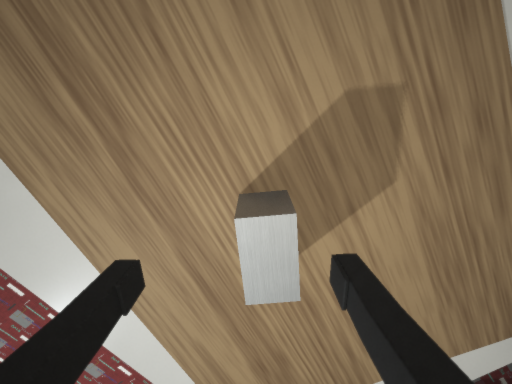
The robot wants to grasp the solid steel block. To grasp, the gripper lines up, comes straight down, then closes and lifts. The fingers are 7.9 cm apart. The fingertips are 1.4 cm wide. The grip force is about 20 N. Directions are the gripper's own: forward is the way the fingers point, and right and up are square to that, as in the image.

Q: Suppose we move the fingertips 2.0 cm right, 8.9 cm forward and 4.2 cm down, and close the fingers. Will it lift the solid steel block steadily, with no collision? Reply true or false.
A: true

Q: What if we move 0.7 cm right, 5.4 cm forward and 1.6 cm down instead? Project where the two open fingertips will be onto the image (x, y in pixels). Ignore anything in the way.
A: (195, 241) and (315, 237)

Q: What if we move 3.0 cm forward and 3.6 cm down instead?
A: (177, 291) and (310, 287)
